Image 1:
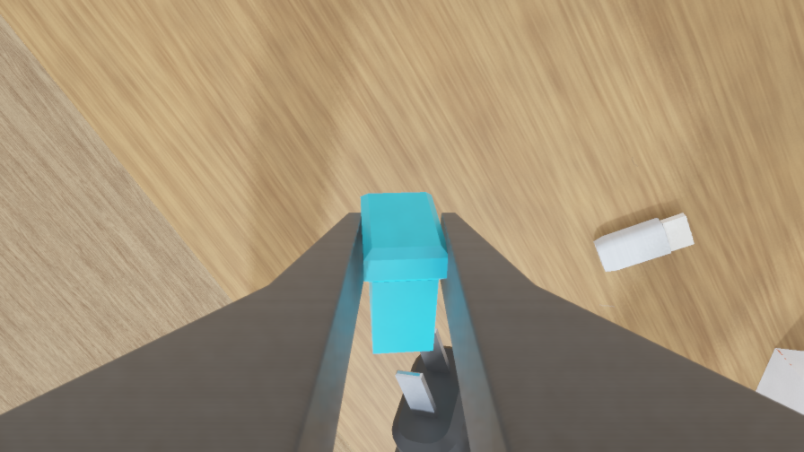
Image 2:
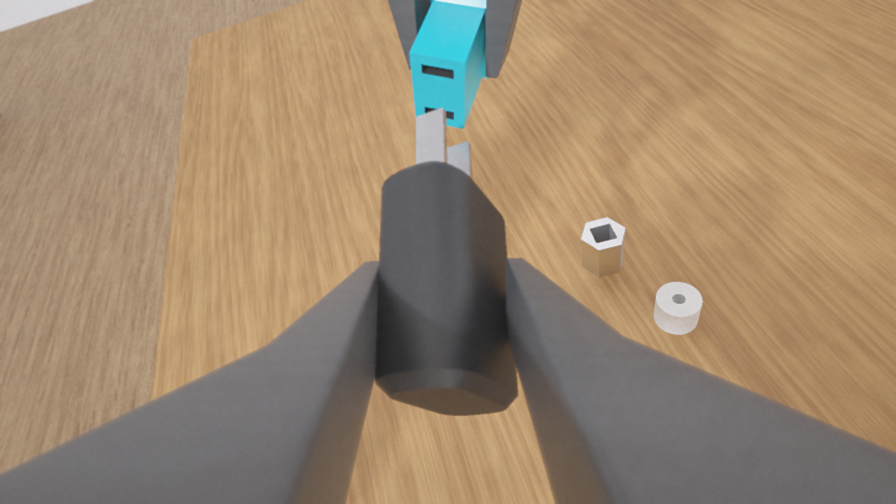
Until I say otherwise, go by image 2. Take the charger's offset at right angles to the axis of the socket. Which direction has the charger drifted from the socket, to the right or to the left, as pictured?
It has drifted to the right.
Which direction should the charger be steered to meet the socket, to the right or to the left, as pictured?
It should be steered to the left.
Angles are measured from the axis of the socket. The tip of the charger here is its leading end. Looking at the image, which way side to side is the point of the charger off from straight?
Left
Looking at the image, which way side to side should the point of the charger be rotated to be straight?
Right
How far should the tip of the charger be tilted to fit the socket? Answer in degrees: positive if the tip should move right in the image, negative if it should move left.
+17°
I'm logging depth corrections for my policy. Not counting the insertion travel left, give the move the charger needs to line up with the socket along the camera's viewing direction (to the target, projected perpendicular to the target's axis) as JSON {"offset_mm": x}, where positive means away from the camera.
{"offset_mm": 1.2}
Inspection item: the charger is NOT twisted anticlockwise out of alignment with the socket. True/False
False
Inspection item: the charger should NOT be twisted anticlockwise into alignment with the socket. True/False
True
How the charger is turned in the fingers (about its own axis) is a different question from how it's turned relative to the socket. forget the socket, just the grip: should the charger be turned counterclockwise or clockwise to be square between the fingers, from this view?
clockwise
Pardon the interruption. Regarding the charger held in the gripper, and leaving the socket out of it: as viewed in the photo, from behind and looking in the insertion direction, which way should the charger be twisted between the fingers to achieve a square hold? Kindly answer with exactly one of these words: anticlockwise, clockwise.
clockwise
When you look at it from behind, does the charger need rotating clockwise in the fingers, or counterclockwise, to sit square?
clockwise
